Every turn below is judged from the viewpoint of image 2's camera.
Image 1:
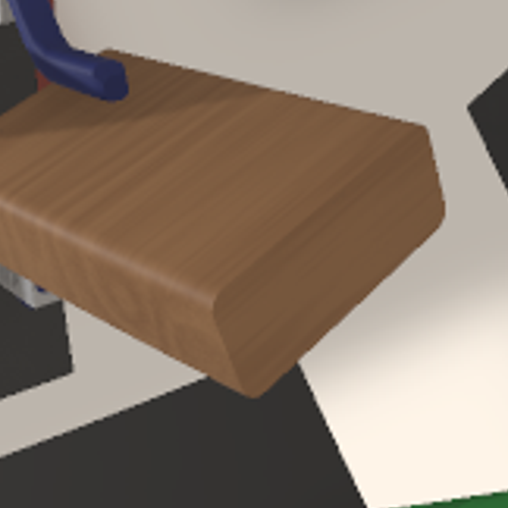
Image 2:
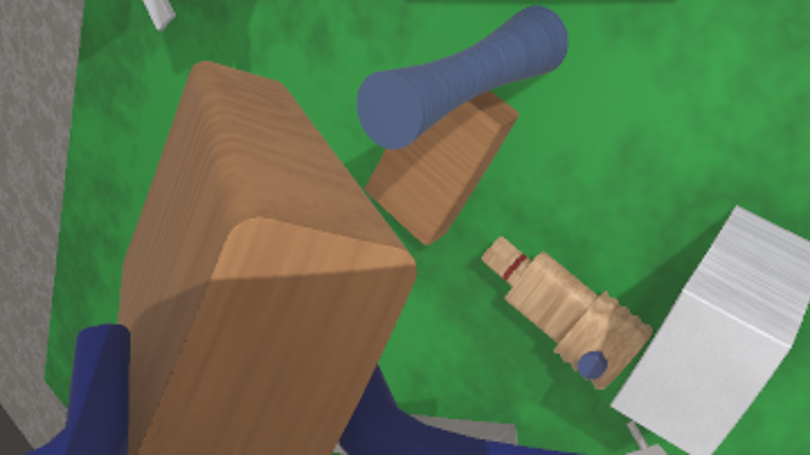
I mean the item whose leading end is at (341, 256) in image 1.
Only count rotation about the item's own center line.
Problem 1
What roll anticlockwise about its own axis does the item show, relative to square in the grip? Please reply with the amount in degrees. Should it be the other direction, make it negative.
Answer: -18

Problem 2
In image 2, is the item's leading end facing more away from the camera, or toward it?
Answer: Away

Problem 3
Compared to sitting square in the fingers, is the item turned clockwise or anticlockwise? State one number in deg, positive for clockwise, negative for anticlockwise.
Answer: 18
